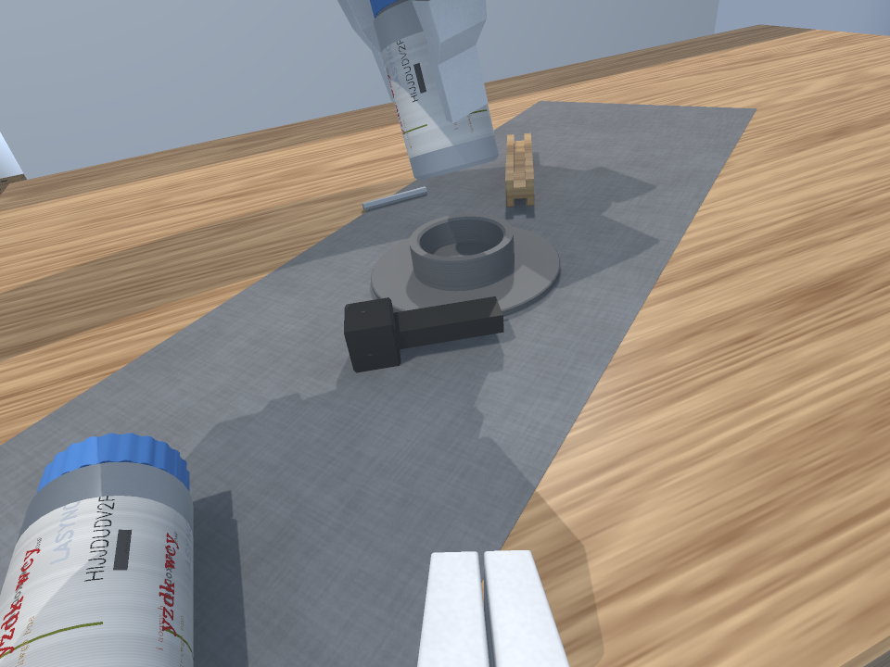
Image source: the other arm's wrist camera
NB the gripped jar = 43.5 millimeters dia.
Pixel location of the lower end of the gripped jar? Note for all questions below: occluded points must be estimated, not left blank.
(457, 170)
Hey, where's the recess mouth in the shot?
(460, 235)
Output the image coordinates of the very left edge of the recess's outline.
(419, 239)
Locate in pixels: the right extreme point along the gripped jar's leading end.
(495, 159)
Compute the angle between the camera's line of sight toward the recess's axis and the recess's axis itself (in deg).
64°
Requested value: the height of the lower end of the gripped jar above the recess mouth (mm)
35.2 mm
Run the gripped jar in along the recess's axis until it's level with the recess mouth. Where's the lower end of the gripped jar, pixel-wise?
(463, 234)
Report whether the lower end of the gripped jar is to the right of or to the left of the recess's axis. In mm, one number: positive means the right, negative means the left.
1.4
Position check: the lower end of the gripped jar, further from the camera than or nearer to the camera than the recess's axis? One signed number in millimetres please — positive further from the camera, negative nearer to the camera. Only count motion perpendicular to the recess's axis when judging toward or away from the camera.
0.9
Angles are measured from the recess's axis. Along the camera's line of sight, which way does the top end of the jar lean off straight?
Away from the camera
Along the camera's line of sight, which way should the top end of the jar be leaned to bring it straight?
Toward the camera
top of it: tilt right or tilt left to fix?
right
